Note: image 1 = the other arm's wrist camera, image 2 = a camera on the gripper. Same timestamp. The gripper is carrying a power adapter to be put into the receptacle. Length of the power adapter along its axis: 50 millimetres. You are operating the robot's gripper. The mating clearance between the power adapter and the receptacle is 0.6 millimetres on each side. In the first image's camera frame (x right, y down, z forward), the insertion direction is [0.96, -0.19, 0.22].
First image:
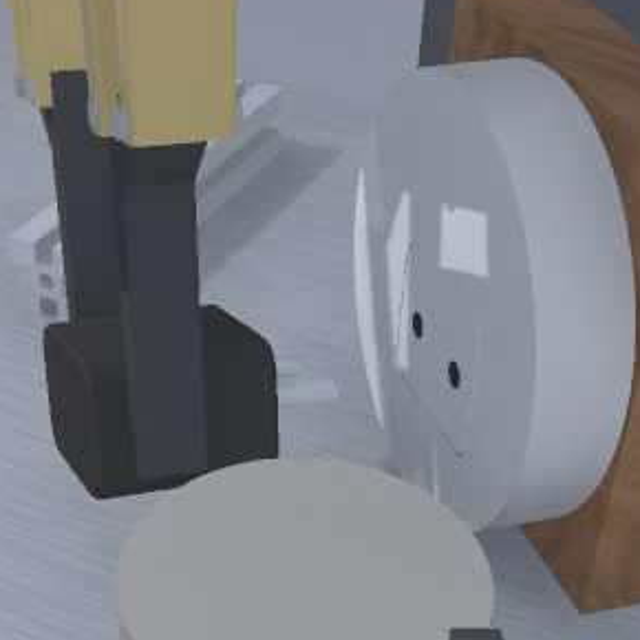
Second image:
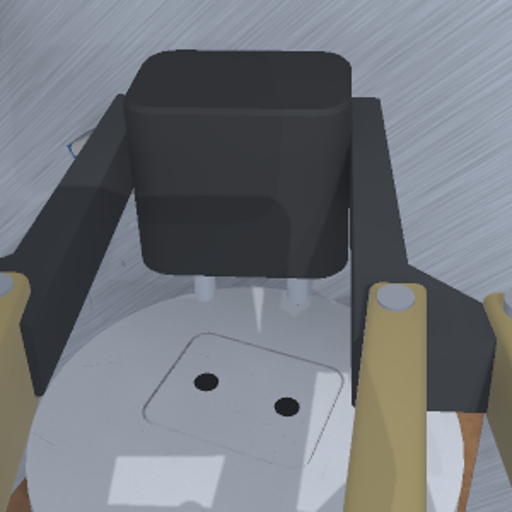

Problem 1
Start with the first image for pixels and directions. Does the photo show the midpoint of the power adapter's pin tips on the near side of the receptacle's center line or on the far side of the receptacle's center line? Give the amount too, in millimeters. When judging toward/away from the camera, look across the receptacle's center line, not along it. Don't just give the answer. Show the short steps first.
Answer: The first image: tip at (317, 376), receptacle at (435, 349)
The second image: tip at (251, 297), receptacle at (246, 394)
Let g be the gap along the axis, d the offset away from the first image's camera, and s the offset downward in the first image
s ≈ 1.8 mm
In the first image it looks 23.4 mm out along the axis: 0.93 g + 0.38 d = 23.4
In the second image it looks 0.9 mm across the axis (right is positive): 0.98 d - 0.2 s = 0.9
Solving: g = 24.6 mm, d = 1.3 mm
=> 1.3 mm to the far side
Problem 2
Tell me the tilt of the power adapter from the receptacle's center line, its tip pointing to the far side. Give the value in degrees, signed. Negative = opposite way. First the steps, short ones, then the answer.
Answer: If it were straight, the power adapter would be seen about 72° from end-on
It's seen about 70° from end-on
Its tail end leans 72 - 70 = 2° to the near side, so its tip points to the far side
=> 2
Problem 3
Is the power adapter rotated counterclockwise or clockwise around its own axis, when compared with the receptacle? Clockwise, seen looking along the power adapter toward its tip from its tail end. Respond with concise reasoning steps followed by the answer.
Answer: Across its tip, its midline runs from (316, 365) to (317, 386)
Matched to the receptacle, that would run from (318, 367) to (316, 385)
So it's rolled about 17° counterclockwise
=> counterclockwise
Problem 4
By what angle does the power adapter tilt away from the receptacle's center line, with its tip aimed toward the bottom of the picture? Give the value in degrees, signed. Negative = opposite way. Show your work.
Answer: Tip at (317, 376)
30 mm back along its center line: (170, 396)
If it were straight, that would be at (168, 398)
The difference has a component of 2.1 px toward the top of the picture
At about 5.34 px/mm, that's 2.1 / 5.34 = 0.4 mm
Its tail end leans asin(0.4 / 30) = 1° that way, so its tip points toward the bottom of the picture
=> 1
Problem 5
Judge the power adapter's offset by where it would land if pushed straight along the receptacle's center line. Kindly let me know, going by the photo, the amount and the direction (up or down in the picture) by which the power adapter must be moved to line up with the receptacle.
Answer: Up, 1.8 mm
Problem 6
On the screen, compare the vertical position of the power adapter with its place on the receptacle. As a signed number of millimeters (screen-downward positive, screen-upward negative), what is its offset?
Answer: +1.8 mm
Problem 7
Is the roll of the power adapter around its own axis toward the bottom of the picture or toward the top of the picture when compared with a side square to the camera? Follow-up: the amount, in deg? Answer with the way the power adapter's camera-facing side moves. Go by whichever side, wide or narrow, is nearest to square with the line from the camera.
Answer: 17° down
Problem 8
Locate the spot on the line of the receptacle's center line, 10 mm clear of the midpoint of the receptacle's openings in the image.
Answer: (388, 356)
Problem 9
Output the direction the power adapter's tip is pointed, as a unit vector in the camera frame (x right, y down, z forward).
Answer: [0.95, -0.18, 0.27]
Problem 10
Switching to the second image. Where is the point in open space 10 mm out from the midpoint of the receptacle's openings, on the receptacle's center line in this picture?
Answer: (246, 358)
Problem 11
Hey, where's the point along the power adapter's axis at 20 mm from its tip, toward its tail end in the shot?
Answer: (247, 216)
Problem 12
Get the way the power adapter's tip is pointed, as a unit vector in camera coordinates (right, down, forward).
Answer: [0.02, 0.89, 0.46]
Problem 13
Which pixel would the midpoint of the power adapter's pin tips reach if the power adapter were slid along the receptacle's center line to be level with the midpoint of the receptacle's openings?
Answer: (250, 387)
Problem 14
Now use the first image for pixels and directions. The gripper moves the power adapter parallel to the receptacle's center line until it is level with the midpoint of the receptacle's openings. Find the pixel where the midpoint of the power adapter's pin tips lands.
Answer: (434, 358)
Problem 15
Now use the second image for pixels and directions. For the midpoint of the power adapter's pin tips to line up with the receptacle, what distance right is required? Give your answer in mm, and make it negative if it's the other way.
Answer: -0.9
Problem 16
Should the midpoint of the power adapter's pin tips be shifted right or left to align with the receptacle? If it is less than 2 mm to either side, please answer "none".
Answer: none
